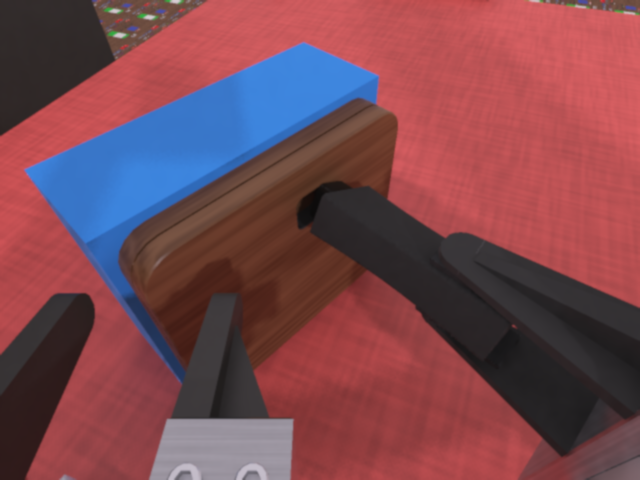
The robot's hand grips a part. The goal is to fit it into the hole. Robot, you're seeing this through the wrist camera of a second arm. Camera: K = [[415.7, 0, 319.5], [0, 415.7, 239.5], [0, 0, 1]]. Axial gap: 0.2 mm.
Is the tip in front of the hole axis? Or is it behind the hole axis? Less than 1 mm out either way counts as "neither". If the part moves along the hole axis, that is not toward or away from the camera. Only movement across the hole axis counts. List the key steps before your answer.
Tip at (325, 198), hole at (312, 207)
Gap along the axis ≈ 0.2 mm
Pushed straight in, it lands at (325, 197)
Its miss has a component of 5.0 px away from the viewer
Scale that way ≈ 1.8 px/mm
Offset = 5.0 / 1.8 = 2.8 mm
So: behind
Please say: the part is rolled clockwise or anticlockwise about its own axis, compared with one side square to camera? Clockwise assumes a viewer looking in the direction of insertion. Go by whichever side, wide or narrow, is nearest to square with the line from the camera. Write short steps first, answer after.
Across its tip, its midline runs from (320, 213) to (331, 181)
Square to the camera, that would run from (315, 213) to (335, 182)
So it's rolled about 27° anticlockwise
So: anticlockwise
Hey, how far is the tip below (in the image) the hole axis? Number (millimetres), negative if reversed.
-4.2
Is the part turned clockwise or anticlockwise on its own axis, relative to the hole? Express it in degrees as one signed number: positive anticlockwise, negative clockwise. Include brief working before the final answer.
Across its tip, its midline runs from (320, 213) to (331, 181)
Matched to the hole, that would run from (325, 210) to (325, 184)
So it's rolled about 27° clockwise
So: -27
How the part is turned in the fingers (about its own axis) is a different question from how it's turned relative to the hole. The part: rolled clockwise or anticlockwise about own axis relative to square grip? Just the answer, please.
clockwise
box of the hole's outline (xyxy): [296, 181, 327, 231]
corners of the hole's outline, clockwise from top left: (296, 202), (326, 181), (327, 210), (298, 231)
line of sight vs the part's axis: 59 degrees
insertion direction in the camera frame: [-0.71, -0.53, 0.47]
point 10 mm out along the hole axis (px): (338, 225)
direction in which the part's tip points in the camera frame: [-0.71, -0.53, 0.47]
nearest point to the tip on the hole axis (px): (313, 207)
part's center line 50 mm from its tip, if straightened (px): (478, 301)
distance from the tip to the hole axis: 5.0 mm
